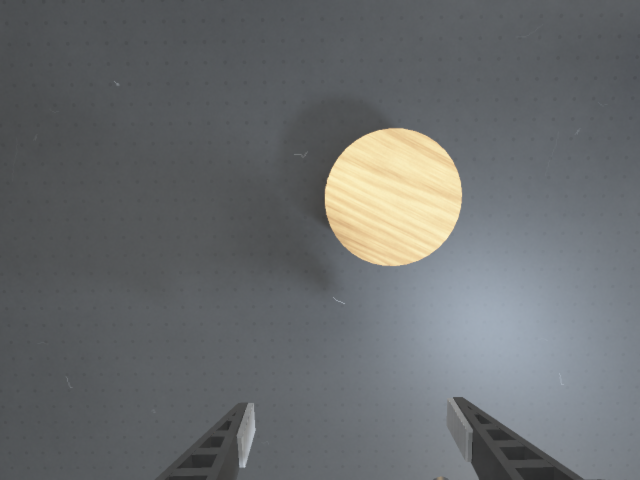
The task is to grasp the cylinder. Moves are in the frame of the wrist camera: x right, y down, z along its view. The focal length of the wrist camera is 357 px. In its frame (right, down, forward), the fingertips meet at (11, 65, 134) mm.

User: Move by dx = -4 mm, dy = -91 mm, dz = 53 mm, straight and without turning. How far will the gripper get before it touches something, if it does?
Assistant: About 61 mm

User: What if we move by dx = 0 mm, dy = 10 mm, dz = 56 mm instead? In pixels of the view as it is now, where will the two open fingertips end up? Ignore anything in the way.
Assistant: (273, 382) and (409, 379)

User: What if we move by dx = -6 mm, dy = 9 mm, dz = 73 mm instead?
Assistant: (266, 370) and (391, 366)

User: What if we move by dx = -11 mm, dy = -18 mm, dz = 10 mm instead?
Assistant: (232, 360) and (411, 355)

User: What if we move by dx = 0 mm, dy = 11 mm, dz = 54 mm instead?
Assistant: (273, 385) and (410, 382)

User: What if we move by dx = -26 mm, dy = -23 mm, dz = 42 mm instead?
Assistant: (217, 328) and (363, 324)

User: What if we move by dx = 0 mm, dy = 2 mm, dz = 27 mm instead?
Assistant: (265, 392) and (425, 388)

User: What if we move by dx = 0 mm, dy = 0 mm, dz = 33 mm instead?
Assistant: (267, 382) and (420, 378)
